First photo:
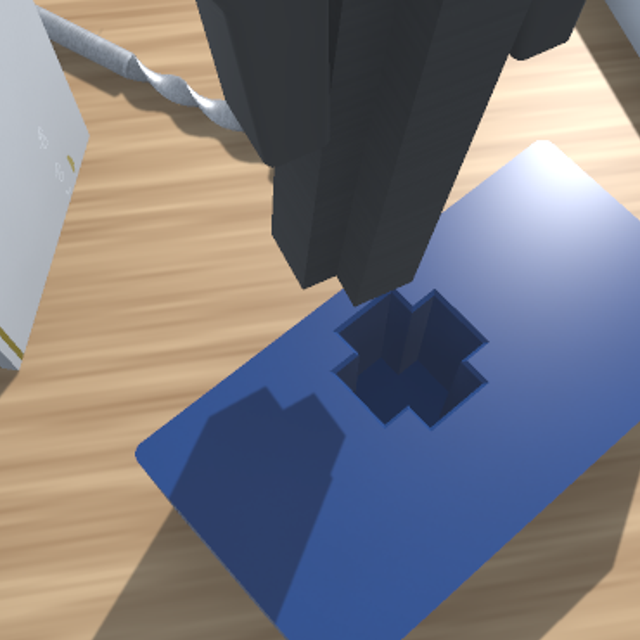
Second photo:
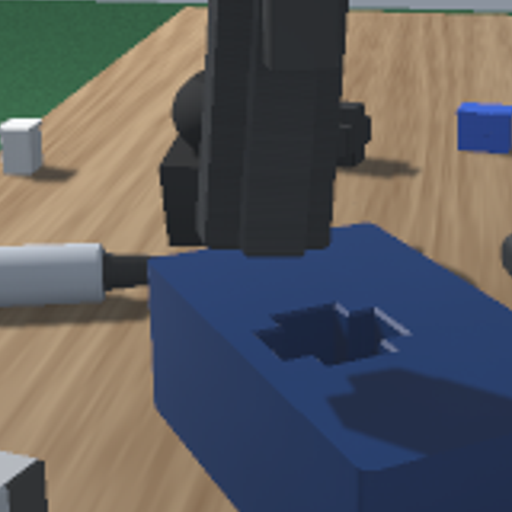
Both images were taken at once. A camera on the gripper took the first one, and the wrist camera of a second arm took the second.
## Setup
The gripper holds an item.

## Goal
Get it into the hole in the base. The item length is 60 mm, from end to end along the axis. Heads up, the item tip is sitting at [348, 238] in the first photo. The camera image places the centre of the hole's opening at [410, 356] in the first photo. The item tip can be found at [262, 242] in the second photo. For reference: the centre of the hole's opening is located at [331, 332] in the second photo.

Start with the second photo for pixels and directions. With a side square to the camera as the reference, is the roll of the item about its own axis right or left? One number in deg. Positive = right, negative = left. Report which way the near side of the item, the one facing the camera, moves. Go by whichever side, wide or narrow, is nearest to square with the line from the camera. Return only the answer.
11
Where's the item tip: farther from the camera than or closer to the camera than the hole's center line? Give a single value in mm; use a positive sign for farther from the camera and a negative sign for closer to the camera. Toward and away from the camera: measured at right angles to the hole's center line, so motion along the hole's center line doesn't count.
-9.3
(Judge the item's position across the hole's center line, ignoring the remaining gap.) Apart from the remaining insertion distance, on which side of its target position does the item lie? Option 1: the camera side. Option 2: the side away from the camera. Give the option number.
1
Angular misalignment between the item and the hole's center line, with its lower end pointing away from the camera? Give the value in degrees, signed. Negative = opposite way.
-5
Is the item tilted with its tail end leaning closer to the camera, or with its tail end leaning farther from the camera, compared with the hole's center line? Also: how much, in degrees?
5° farther
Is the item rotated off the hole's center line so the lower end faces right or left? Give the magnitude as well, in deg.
5° left
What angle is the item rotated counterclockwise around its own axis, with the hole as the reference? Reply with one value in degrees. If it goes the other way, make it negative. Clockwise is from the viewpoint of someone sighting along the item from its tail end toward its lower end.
-13
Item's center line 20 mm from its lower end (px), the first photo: [367, 157]
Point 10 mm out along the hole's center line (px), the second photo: [331, 286]
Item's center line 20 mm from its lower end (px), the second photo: [269, 139]
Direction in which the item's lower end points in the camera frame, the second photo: [-0.09, 0.97, 0.20]
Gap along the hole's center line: 23.2 mm
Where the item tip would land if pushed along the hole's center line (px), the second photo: [265, 353]
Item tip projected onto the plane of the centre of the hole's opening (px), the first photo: [345, 310]
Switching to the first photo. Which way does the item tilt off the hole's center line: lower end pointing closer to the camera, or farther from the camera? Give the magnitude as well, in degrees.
2° farther
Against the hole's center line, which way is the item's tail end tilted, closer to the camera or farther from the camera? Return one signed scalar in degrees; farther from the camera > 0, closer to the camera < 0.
-2
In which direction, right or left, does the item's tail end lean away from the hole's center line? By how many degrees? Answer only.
6° right
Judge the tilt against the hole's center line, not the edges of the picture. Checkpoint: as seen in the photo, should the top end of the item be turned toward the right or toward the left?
left
